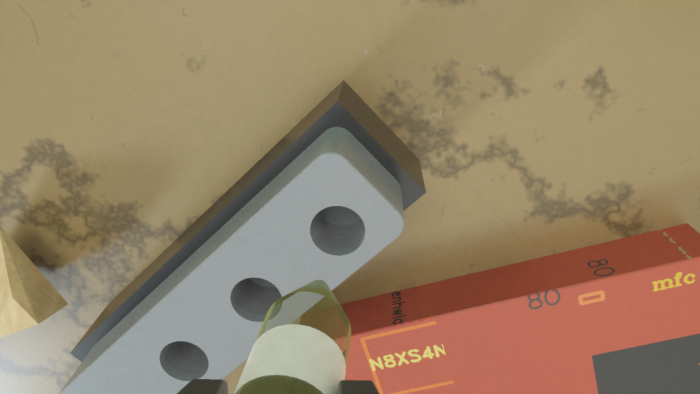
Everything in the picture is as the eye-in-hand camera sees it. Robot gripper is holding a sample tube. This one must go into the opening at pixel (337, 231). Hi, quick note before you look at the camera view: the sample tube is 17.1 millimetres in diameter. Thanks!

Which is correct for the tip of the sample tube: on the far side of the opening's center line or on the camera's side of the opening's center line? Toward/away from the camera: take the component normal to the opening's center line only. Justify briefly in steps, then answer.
Tip at (319, 288), opening at (337, 231)
Gap along the axis ≈ 62.5 mm
Pushed straight in, it lands at (337, 183)
Its miss has a component of 46.7 px towards the camera
Scale that way ≈ 2.8 px/mm
Offset = 46.7 / 2.8 = 16.7 mm
Answer: camera's side
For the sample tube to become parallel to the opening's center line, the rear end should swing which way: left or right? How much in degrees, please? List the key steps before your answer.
Tip at (319, 288)
30 mm back along its center line: (293, 380)
If it were straight, that would be at (302, 382)
The difference has a component of 9.2 px left
At about 5.86 px/mm, that's 9.2 / 5.86 = 1.6 mm
Its rear end leans asin(1.6 / 30) = 3° that way, so its tip points right
Answer: right, 3 degrees
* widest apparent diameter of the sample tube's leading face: 19 px
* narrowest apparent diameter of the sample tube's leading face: 16 px
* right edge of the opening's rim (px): (364, 235)
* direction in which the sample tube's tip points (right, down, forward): [0.09, -0.37, 0.92]
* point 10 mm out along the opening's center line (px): (335, 245)
